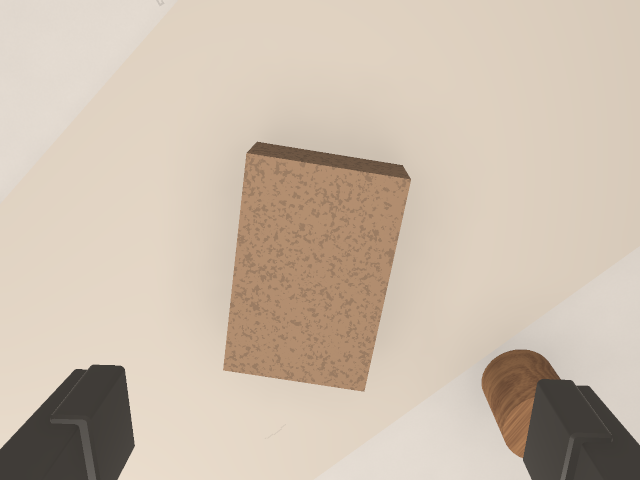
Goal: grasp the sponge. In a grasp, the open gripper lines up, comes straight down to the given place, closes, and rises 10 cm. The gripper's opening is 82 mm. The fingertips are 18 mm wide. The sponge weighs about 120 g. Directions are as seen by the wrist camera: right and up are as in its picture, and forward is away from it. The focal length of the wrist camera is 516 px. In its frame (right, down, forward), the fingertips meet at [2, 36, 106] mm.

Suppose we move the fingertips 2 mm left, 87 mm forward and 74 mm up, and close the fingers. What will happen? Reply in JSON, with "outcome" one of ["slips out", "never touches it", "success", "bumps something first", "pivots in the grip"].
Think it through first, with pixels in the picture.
Open fingertips: [211, 137] and [430, 141]
Their height above the table: 16 mm
Way in: clear.
The fingers overlap it by 10 mm from their tips.
They meet a corner or a slope.
That's too steep for friction to hold.
Answer: {"outcome": "slips out"}
